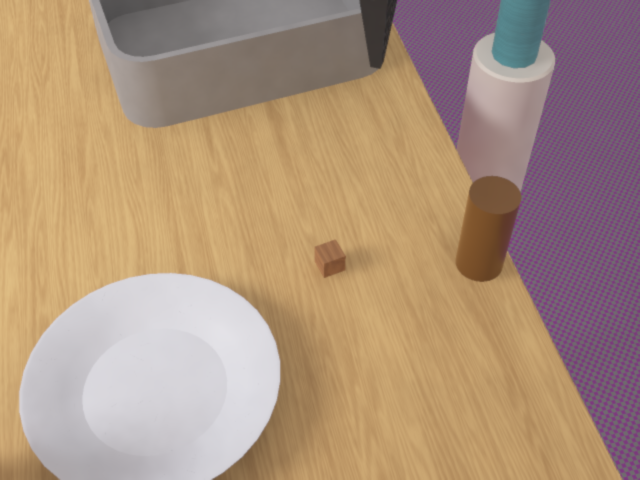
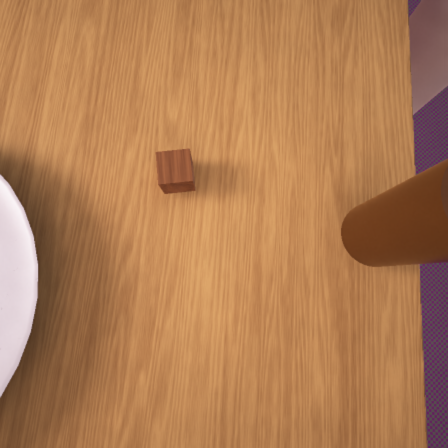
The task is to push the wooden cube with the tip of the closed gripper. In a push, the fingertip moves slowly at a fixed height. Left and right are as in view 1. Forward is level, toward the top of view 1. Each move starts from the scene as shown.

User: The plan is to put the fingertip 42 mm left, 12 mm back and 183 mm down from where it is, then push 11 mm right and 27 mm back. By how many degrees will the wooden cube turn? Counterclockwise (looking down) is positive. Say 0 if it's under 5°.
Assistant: -33

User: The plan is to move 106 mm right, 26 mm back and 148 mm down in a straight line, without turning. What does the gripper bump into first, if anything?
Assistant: The cylinder

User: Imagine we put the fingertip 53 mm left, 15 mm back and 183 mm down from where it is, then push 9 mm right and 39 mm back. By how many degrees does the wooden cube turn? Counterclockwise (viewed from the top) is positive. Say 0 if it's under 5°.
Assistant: 48

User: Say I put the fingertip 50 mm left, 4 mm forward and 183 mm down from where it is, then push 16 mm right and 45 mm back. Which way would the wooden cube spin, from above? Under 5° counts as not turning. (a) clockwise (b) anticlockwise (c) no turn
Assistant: a

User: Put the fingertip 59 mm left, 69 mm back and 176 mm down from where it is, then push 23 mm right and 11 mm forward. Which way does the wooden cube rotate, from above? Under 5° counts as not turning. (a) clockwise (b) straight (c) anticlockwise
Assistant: c

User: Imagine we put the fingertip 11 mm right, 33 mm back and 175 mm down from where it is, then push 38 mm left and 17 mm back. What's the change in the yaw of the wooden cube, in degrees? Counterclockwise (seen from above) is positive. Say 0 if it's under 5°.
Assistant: -27
